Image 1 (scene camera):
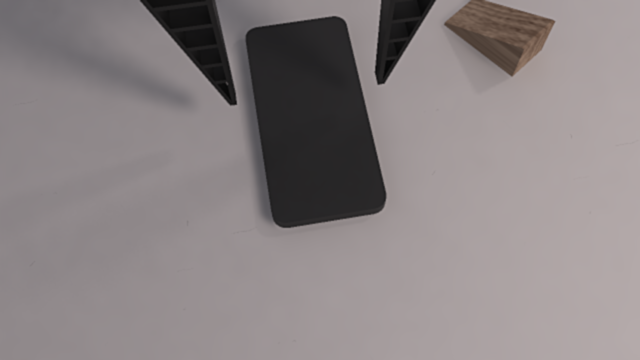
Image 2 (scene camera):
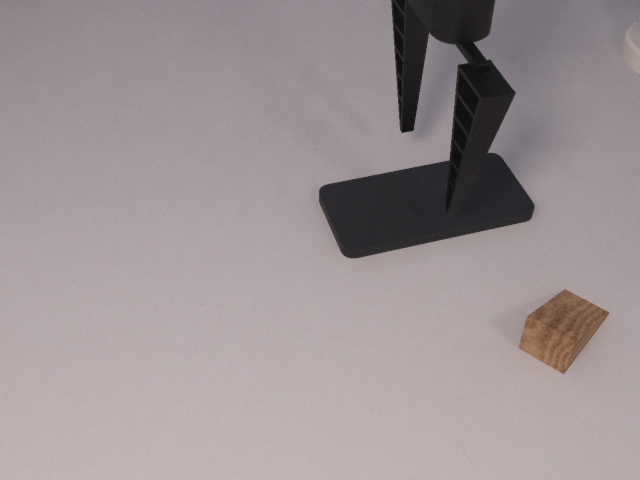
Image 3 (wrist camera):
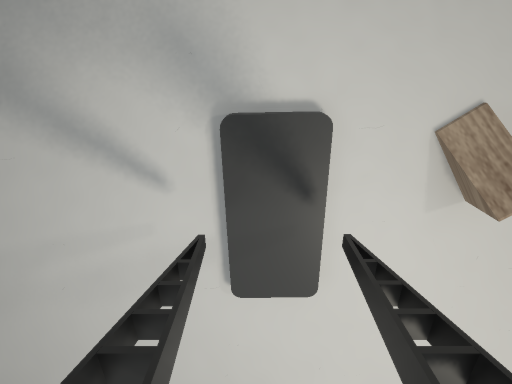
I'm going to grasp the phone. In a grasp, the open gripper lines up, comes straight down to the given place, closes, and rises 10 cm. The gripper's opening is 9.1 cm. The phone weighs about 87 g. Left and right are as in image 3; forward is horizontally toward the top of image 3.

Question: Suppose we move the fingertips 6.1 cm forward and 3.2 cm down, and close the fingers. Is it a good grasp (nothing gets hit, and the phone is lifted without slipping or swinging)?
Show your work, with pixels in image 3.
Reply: Open fingertips: (207, 139) and (341, 138)
Their height above the table: 0.6 cm
Way in: clear.
The fingers overlap it by 0.3 cm from their tips.
Width at the pads: 7.4 cm
Once gripped, the pads press on it head-on.
Weight: about 87 g
Center of mass: (274, 216), 6.1 cm horizontally from the middle of where it's gripped
The pads can hold that.
Answer: Yes

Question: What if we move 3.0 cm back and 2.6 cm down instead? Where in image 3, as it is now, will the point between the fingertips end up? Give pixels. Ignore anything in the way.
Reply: (271, 253)

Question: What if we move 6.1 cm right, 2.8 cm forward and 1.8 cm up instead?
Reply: (386, 216)

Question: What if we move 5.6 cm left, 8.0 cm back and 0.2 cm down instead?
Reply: (199, 324)

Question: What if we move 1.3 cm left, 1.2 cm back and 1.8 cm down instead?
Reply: (254, 240)

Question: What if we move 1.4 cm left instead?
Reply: (253, 240)

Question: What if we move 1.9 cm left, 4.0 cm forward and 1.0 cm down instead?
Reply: (244, 179)
